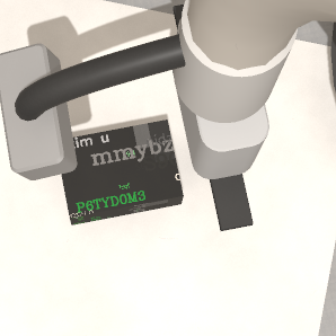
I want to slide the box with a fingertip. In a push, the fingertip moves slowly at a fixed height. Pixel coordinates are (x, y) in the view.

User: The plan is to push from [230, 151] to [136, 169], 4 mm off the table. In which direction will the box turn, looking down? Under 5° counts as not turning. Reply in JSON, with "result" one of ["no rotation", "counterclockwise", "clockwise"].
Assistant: {"result": "no rotation"}
